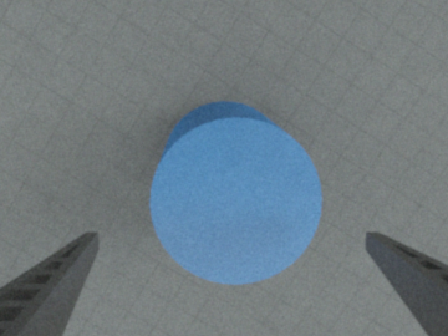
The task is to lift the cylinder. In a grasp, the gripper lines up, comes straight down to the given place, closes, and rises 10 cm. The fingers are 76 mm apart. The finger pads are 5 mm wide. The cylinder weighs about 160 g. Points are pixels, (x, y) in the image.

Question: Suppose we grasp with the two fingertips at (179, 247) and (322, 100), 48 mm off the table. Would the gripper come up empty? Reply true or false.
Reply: false
